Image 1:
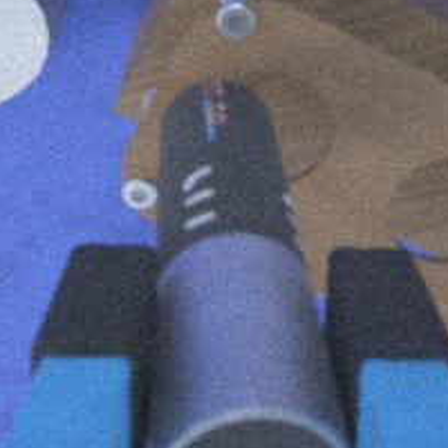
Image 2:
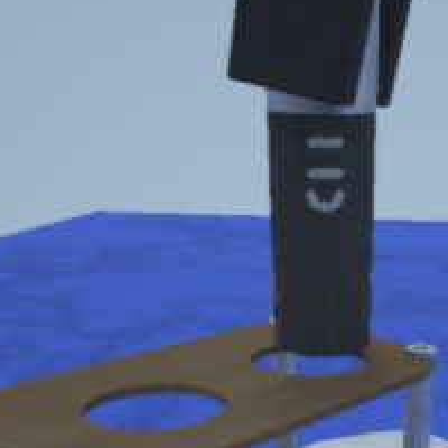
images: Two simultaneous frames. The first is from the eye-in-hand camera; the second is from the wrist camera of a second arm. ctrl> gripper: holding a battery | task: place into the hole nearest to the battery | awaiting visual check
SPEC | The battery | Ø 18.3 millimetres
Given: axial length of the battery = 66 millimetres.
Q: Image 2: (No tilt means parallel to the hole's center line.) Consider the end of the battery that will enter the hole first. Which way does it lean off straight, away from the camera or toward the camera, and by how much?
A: Away from the camera, 4°
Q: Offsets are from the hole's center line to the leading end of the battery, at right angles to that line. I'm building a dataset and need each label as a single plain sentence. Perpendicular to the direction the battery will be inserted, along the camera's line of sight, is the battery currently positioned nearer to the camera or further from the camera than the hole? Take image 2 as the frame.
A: It is positioned further from the camera.
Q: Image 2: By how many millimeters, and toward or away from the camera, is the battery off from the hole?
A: 8 mm away from the camera.
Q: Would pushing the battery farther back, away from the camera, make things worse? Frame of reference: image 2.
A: Yes
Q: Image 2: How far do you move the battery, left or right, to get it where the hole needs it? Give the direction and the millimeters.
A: 2 mm left
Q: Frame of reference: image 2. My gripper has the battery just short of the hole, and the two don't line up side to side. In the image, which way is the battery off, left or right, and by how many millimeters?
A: Right, 2 mm
